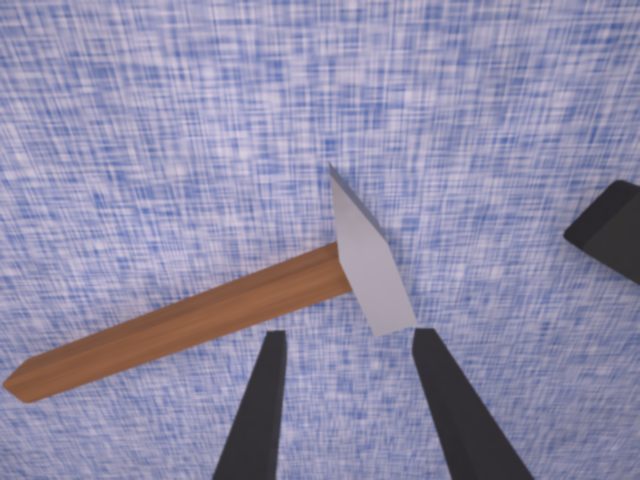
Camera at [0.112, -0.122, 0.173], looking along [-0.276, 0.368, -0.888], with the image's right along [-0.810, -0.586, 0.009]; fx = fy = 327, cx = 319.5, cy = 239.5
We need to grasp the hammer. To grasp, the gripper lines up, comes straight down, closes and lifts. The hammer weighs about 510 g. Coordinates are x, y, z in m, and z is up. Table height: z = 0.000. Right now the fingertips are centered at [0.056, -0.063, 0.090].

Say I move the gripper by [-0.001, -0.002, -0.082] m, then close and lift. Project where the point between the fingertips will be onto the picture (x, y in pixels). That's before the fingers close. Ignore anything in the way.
[340, 232]

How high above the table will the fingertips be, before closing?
0.008 m

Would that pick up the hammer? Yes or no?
No
